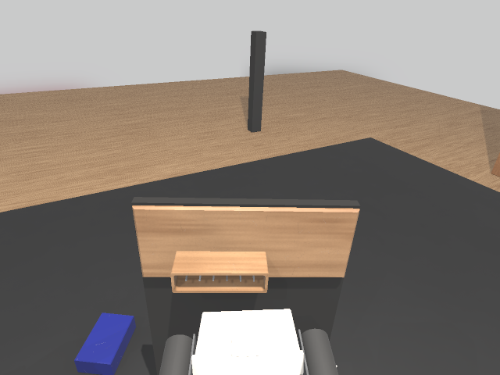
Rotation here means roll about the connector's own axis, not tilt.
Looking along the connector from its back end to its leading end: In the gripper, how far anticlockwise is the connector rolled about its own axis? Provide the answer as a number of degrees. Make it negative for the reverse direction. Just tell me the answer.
0
